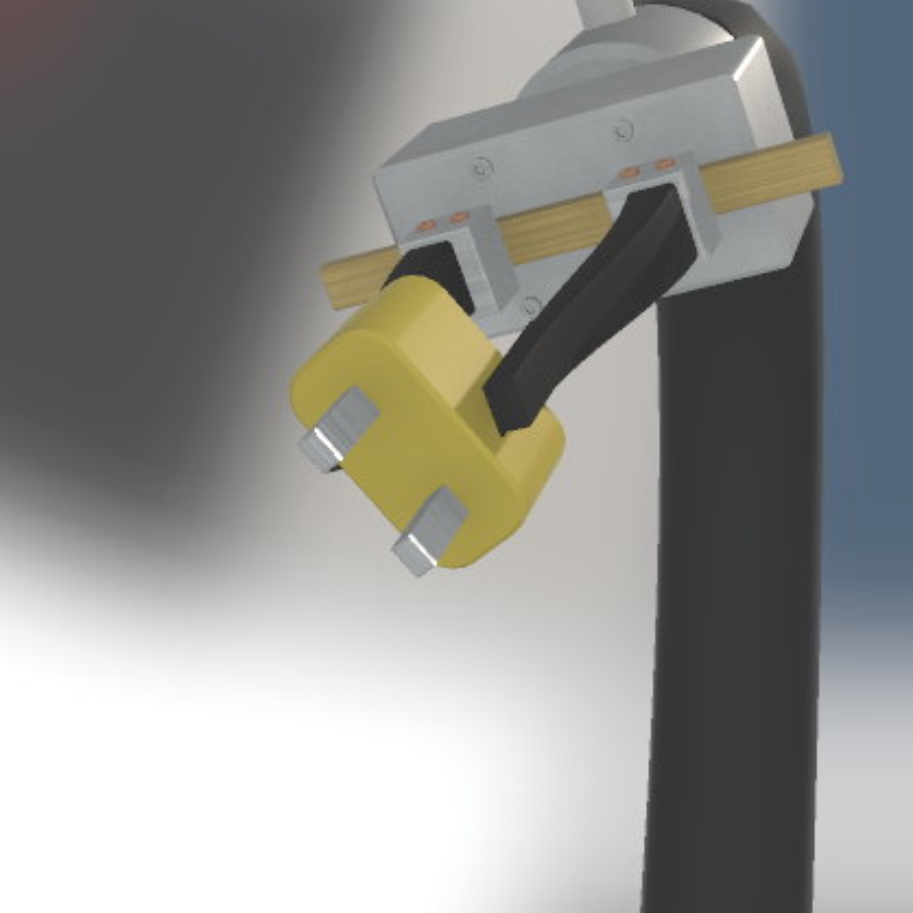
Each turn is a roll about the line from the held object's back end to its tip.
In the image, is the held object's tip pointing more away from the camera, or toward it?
Toward
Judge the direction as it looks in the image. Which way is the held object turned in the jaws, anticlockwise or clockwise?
Anticlockwise
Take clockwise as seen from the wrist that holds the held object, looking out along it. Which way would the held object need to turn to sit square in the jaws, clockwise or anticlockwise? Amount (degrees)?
Anticlockwise, 23 degrees
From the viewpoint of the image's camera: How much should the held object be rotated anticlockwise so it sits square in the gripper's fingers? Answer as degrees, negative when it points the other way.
-23
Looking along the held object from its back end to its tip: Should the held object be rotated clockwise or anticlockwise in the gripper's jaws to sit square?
Anticlockwise
